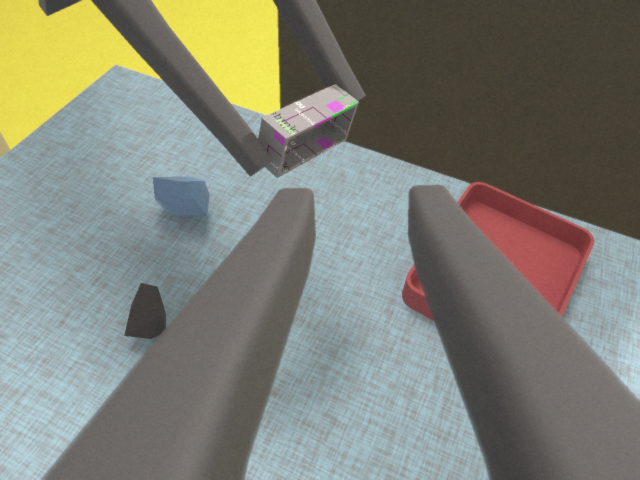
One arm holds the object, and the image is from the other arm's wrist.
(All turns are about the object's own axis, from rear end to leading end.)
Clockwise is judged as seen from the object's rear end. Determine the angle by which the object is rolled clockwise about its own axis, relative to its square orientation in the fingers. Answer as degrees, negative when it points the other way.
-12

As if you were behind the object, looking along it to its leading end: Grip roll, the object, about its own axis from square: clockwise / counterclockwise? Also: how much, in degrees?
12° counterclockwise

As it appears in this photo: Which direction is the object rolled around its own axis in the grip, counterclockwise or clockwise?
Clockwise

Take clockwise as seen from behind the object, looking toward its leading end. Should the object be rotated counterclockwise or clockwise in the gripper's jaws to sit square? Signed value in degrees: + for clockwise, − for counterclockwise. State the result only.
12
